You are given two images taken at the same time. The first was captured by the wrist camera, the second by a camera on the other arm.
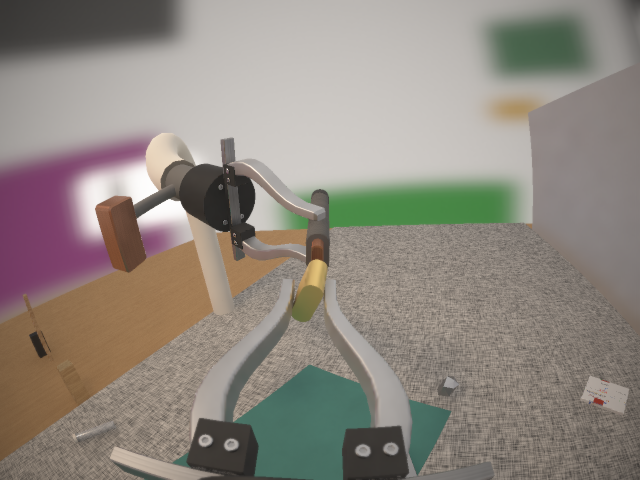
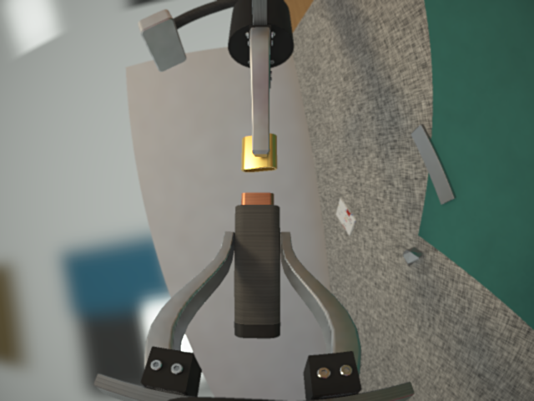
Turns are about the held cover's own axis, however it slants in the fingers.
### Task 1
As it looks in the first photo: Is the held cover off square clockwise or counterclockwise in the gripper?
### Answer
Clockwise
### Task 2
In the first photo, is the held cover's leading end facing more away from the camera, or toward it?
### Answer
Away
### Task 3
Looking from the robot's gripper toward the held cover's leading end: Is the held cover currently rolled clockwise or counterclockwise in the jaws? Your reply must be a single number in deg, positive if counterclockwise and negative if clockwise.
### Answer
-22
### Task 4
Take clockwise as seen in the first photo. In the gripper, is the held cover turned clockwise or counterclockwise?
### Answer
Clockwise
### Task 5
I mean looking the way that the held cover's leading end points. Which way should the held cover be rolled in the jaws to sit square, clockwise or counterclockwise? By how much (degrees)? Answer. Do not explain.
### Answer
22 degrees counterclockwise
